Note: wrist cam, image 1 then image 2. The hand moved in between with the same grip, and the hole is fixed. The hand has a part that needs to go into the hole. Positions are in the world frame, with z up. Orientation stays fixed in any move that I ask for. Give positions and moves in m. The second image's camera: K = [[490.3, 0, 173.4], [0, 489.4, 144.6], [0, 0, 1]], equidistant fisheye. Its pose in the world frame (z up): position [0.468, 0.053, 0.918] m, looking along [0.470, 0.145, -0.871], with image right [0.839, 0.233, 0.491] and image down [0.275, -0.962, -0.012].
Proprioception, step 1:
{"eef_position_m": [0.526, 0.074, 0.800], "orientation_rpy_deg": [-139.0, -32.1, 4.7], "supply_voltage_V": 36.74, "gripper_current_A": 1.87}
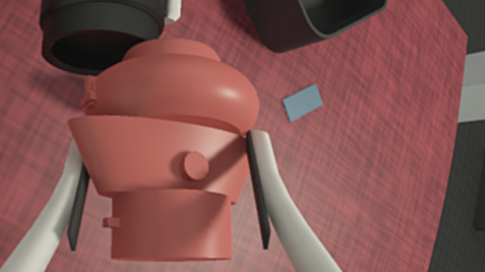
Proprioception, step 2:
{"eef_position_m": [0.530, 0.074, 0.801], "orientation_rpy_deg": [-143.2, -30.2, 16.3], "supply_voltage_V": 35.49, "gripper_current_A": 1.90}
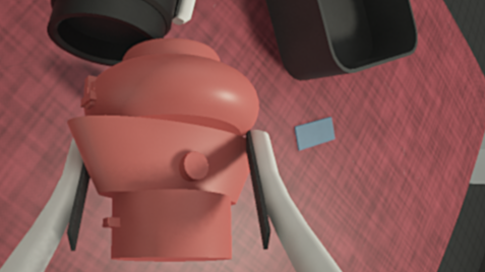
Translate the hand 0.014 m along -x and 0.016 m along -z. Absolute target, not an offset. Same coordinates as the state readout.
[0.516, 0.074, 0.785]
